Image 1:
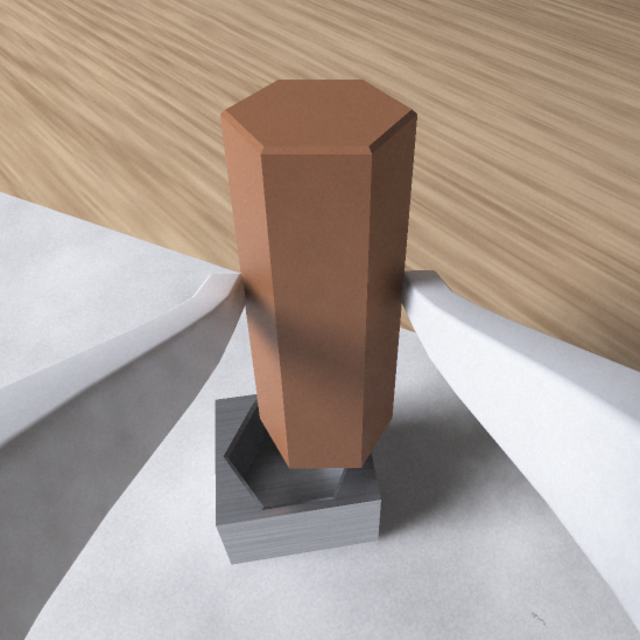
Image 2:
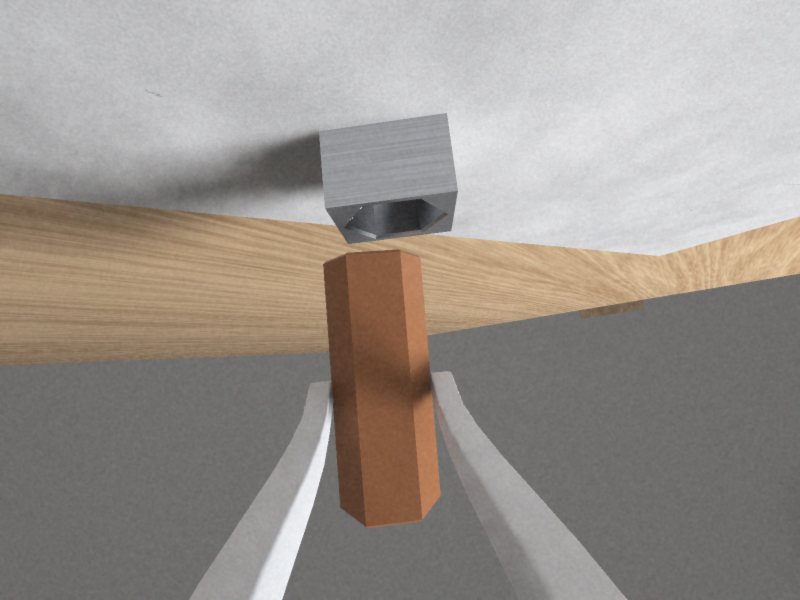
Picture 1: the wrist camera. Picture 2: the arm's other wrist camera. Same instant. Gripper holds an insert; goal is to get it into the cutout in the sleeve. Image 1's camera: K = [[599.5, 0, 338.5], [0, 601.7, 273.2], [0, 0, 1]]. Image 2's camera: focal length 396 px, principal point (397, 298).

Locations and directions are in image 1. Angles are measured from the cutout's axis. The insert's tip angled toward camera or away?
toward
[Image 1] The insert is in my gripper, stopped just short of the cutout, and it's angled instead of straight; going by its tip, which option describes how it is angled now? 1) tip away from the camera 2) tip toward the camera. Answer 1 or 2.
2
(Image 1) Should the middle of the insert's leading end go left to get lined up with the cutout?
yes
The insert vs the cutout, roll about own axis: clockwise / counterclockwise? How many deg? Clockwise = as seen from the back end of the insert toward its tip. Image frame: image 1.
8 degrees clockwise
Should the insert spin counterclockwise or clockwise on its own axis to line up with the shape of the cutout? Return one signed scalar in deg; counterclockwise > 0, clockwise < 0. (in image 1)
8
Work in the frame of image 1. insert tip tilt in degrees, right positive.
-2
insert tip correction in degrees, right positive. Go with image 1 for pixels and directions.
2
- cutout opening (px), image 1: (292, 446)
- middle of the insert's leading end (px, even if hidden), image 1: (326, 420)
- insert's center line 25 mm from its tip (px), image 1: (324, 347)
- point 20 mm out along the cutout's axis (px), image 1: (286, 404)
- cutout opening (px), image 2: (395, 221)
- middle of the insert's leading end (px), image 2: (372, 258)
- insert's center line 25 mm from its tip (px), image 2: (377, 333)
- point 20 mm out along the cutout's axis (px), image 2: (401, 278)
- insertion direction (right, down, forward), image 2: [-0.11, -0.98, 0.18]
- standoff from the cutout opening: 12.3 mm
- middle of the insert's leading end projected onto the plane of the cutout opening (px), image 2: (368, 223)
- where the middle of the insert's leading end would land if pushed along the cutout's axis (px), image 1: (327, 445)
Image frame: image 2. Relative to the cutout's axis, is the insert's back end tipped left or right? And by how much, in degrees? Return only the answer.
1 degree left
